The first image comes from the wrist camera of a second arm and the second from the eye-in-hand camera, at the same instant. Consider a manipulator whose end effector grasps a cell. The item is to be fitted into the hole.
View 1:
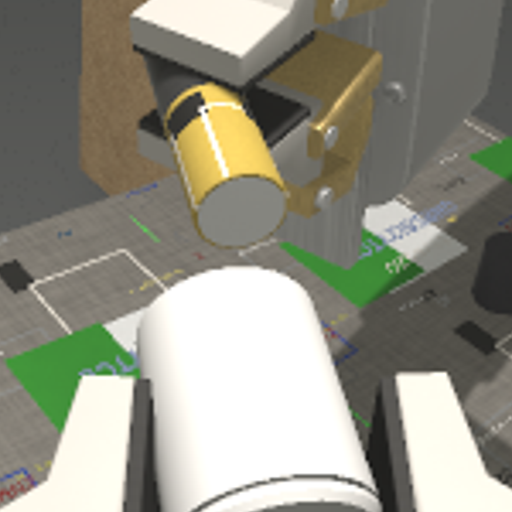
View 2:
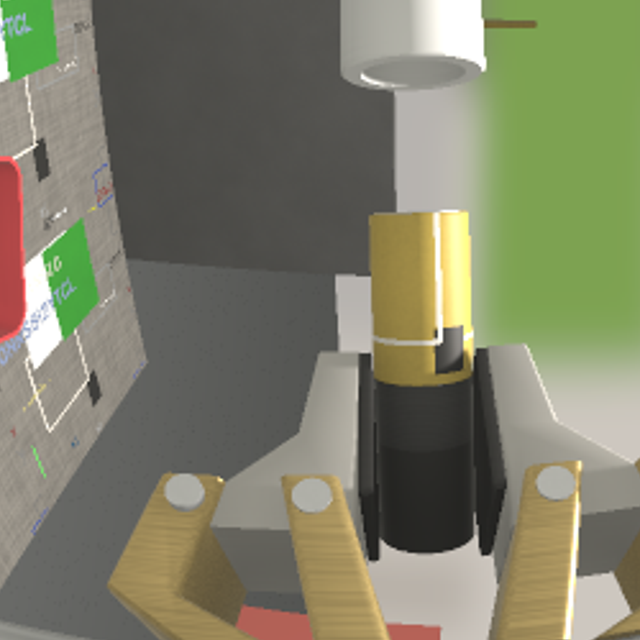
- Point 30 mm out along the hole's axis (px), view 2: [420, 266]
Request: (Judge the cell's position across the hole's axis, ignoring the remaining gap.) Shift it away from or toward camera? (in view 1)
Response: Toward
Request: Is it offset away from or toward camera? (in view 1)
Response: Away
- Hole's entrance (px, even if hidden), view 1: [225, 330]
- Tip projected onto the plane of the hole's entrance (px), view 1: [274, 324]
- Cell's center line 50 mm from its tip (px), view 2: [427, 535]
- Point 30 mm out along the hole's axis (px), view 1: [191, 182]
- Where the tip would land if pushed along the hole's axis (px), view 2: [412, 63]
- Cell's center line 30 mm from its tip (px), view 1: [199, 100]
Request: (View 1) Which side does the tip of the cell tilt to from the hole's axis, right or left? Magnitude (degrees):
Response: Right, 3 deg
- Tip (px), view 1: [242, 213]
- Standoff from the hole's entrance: 2.21 cm
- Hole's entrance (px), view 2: [413, 74]
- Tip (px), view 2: [418, 211]
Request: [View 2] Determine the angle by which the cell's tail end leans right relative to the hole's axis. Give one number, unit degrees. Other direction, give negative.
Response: 0
